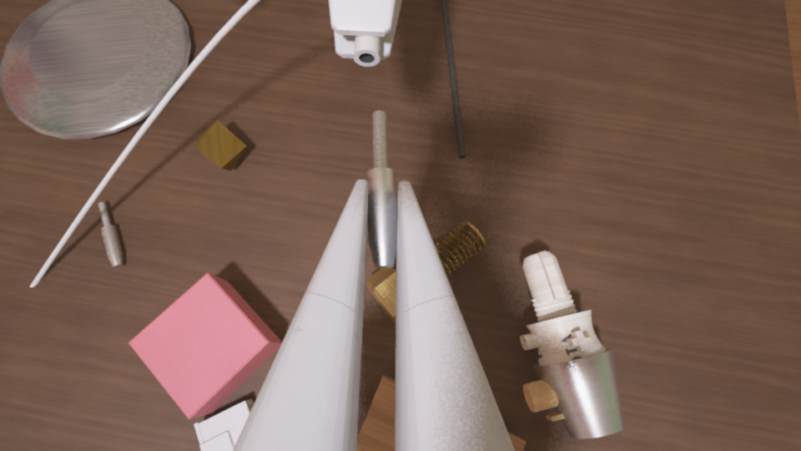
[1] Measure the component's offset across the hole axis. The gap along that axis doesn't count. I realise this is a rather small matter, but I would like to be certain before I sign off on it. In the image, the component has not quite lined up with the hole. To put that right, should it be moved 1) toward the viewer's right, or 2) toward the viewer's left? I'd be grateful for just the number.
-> 2
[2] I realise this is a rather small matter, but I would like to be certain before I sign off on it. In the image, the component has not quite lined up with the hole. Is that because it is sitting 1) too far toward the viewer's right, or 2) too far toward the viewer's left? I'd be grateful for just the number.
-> 1
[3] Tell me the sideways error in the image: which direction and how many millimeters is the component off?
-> Right, 4 mm
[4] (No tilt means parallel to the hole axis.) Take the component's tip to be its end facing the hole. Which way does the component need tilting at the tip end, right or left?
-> Right
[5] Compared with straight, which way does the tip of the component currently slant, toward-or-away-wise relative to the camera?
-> Toward the camera
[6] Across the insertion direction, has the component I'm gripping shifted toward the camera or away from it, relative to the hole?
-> It has shifted away from the camera.
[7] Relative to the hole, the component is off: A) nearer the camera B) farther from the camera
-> B
